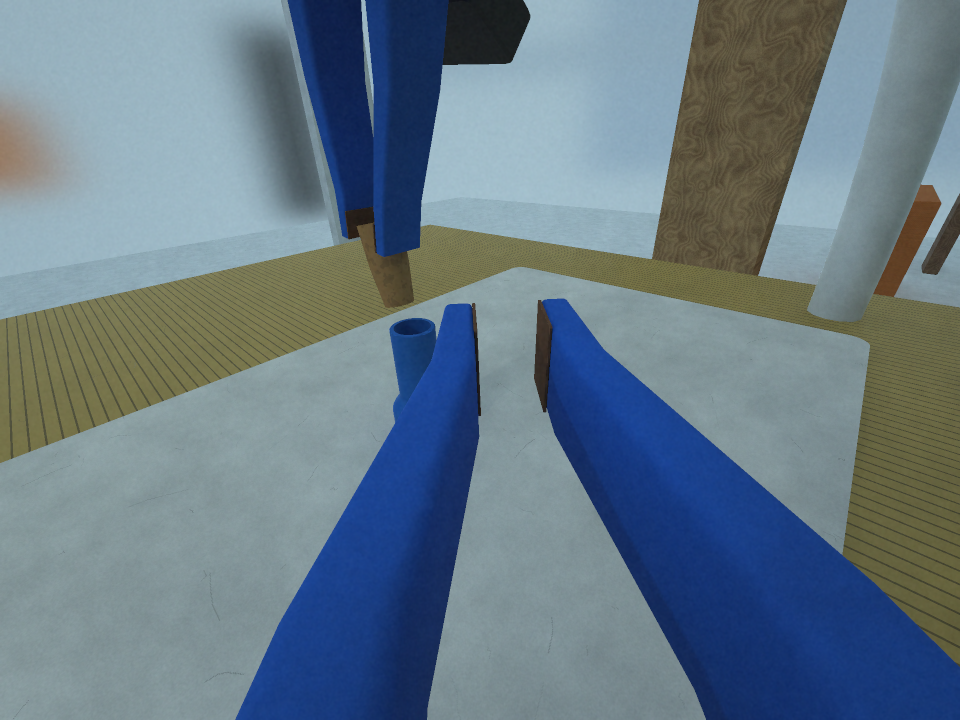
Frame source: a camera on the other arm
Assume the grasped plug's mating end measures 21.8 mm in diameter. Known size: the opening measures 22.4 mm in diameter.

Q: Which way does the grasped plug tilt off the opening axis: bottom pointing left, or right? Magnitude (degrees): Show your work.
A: Bottom at (399, 303)
20 mm back along its center line: (390, 268)
If it were straight, that would be at (394, 268)
The difference has a component of 4.1 px left
At about 1.85 px/mm, that's 4.1 / 1.85 = 2.2 mm
Its top leans asin(2.2 / 20) = 6° that way, so its bottom points right
=> Right, 6°
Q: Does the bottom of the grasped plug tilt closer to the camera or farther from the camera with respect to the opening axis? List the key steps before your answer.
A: Bottom at (399, 303)
20 mm back along its center line: (390, 268)
If it were straight, that would be at (394, 268)
The difference has a component of 1.7 px farther from the camera
At about 0.5 px/mm, that's 1.7 / 0.5 = 3.4 mm
Its top leans asin(3.4 / 20) = 10° that way, so its bottom points closer to the camera
=> Closer
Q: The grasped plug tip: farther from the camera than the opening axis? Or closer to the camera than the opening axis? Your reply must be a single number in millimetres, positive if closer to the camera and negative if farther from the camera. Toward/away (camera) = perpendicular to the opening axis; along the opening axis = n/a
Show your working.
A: Bottom at (399, 303), opening at (412, 326)
Gap along the axis ≈ 16.8 mm
Pushed straight in, it lands at (403, 329)
Its miss has a component of 2.0 px closer to the camera
Scale that way ≈ 0.69 px/mm
Offset = 2.0 / 0.69 = 2.9 mm
=> +2.9
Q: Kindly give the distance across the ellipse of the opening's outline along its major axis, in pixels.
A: 38 px
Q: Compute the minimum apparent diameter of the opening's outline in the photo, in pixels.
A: 15 px
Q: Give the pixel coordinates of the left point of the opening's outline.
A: (393, 329)
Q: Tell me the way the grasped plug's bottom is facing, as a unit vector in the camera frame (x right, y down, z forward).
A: [0.18, 0.92, 0.36]
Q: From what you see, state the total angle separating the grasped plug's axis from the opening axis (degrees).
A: 11°
